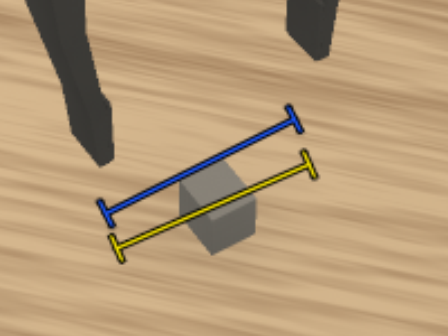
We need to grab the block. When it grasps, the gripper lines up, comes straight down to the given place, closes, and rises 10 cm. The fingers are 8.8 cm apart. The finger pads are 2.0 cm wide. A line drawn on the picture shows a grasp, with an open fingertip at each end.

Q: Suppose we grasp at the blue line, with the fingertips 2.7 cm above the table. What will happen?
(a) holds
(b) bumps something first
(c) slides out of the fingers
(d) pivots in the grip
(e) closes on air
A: e
